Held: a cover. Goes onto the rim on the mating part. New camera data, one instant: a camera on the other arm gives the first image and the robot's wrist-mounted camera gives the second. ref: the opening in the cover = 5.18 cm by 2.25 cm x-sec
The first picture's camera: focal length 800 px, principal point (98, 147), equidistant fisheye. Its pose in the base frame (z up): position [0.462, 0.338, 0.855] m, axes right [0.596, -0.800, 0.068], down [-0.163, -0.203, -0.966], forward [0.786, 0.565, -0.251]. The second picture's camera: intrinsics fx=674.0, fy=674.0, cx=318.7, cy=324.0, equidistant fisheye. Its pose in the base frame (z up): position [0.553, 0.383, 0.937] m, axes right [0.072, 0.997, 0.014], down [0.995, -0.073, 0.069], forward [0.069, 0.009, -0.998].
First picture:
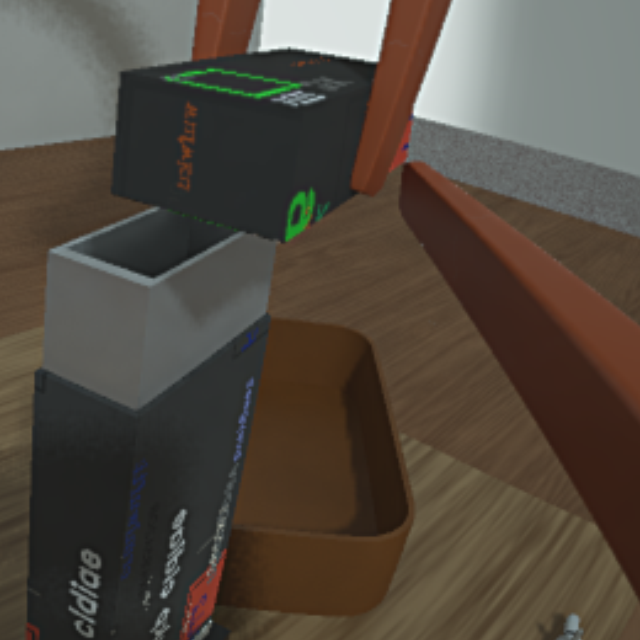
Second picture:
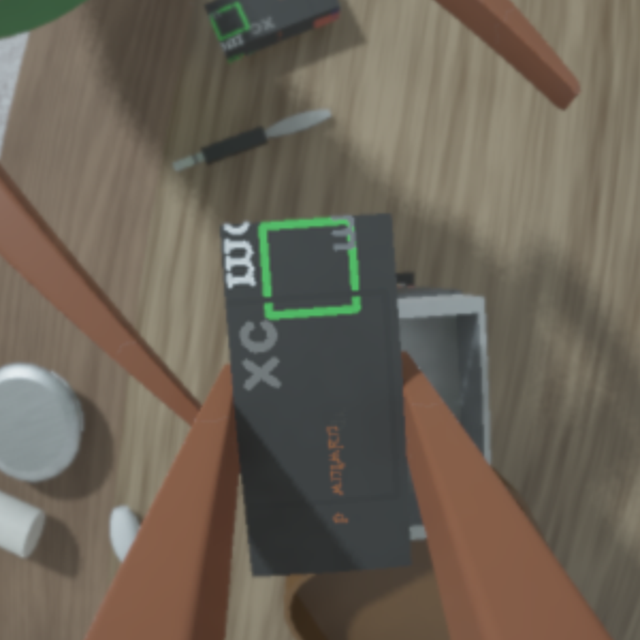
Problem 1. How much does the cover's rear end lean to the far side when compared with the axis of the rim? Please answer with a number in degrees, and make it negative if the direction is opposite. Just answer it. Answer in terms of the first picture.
0
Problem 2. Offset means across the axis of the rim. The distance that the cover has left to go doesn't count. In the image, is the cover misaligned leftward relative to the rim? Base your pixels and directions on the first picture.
No
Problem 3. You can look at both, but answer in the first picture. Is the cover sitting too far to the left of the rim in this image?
No
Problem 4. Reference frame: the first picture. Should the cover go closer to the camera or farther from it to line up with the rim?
Farther
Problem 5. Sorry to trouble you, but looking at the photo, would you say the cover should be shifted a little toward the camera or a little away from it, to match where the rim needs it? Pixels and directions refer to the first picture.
away
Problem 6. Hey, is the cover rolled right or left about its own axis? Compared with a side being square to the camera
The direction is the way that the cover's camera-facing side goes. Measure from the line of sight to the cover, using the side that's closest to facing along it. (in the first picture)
Left
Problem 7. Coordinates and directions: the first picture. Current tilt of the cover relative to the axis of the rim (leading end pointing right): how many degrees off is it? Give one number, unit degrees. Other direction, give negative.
0
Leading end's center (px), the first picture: (281, 176)
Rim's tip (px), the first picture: (176, 230)
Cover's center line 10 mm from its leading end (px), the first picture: (289, 112)
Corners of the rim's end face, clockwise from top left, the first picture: (47, 250), (195, 190), (281, 213), (149, 287)
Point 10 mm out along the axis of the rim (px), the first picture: (182, 179)
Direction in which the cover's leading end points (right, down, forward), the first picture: [-0.07, 0.97, 0.25]
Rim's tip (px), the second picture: (440, 423)
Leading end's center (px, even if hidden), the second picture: (317, 386)
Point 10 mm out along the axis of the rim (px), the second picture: (450, 434)
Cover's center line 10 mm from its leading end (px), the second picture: (318, 396)
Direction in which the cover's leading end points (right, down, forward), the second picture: [-0.01, -0.07, 1.00]
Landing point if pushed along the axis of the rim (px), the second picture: (316, 371)
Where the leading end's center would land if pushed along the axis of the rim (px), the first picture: (265, 288)
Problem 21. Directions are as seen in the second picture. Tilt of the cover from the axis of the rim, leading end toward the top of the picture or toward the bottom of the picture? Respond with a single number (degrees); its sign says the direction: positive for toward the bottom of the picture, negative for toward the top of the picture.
0
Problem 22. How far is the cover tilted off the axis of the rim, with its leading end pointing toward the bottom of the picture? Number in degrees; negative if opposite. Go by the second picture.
0
